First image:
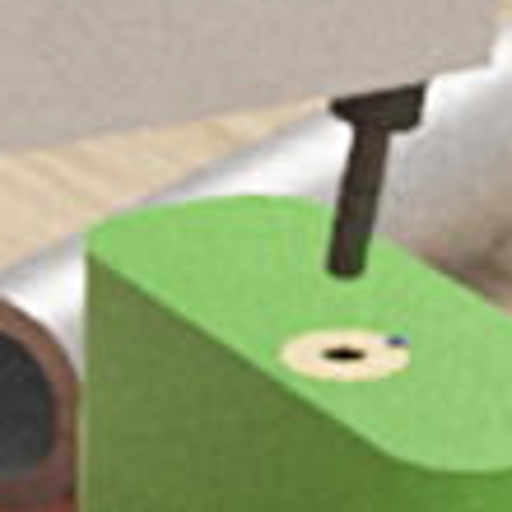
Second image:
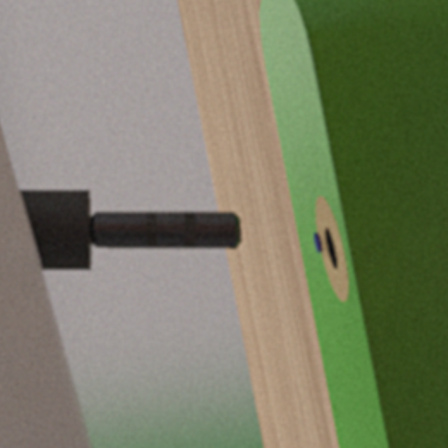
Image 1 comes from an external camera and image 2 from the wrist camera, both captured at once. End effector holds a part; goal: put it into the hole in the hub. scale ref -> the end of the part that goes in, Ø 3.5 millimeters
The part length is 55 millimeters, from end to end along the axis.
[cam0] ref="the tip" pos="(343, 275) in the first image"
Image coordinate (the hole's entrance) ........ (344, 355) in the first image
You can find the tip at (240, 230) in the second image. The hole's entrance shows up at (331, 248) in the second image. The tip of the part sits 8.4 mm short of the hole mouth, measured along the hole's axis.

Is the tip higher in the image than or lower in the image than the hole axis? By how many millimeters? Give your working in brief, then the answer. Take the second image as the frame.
Tip at (240, 230), hole at (331, 248)
Gap along the axis ≈ 8.4 mm
Pushed straight in, it lands at (331, 216)
Its miss has a component of 32.0 px up in the image
Scale that way ≈ 10.96 px/mm
Offset = 32.0 / 10.96 = 2.9 mm
Answer: Higher, 2.9 mm

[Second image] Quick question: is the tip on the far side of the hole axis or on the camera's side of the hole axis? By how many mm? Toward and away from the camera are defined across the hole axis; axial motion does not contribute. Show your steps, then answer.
The second image: tip at (240, 230), hole at (331, 248)
The first image: tip at (343, 275), hole at (344, 355)
Let g be the gap along the axis, d the offset away from the second image's camera, and s the offset downward in the second image
s ≈ -2.9 mm
In the second image it looks 7.7 mm out along the axis: 0.98 g + 0.2 d = 7.7
In the first image it looks -0.4 mm across the axis (right is positive): 0.77 d - 0.64 s = -0.4
Solving: g = 8.5 mm, d = -2.9 mm
Answer: Camera's side, 2.9 mm

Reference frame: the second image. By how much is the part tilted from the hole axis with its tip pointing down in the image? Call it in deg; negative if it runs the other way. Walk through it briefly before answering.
Tip at (240, 230)
10 mm back along its center line: (132, 229)
If it were straight, that would be at (134, 247)
The difference has a component of 17.5 px up in the image
At about 10.82 px/mm, that's 17.5 / 10.82 = 1.6 mm
Its tail end leans asin(1.6 / 10) = 9° that way, so its tip points down in the image
Answer: 9
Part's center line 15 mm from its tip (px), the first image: (377, 101)
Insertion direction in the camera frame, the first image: [0.04, 0.85, 0.53]
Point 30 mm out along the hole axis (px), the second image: (20, 297)
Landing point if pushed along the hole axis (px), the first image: (338, 374)
